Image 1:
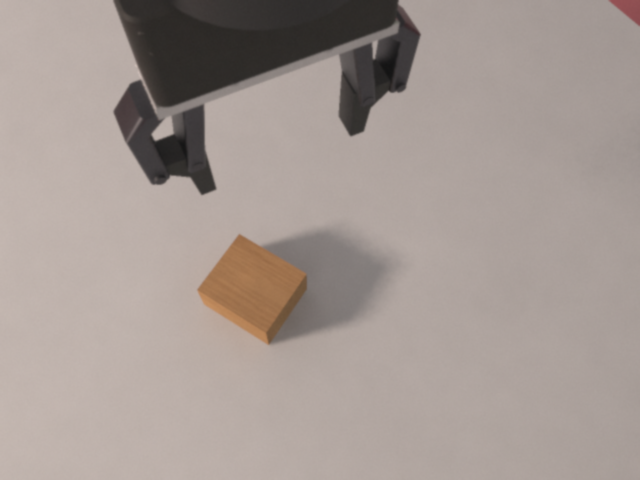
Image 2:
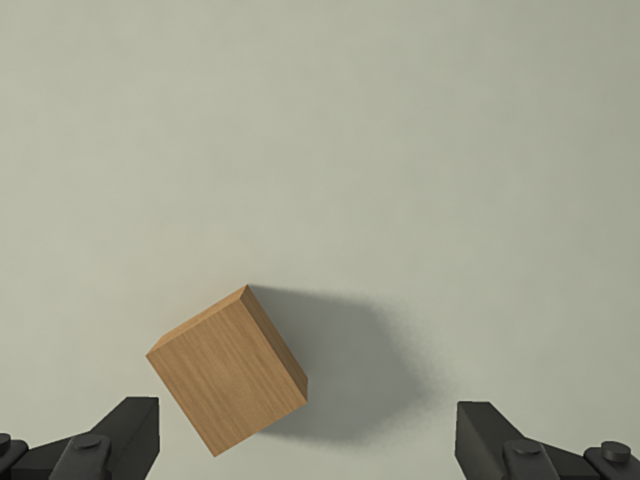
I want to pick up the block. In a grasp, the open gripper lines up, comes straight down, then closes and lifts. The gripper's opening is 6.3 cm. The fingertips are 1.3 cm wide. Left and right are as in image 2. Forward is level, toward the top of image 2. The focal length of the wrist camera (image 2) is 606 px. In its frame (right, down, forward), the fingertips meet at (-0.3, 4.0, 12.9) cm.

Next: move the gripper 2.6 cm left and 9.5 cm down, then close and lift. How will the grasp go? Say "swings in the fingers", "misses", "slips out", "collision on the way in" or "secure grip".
slips out

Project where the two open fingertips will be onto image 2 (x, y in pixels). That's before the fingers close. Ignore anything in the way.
(153, 313) and (325, 316)

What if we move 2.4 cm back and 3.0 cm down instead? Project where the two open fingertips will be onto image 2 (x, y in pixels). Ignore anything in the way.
(191, 462) and (426, 465)

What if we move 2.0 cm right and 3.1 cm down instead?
(266, 374) and (505, 377)
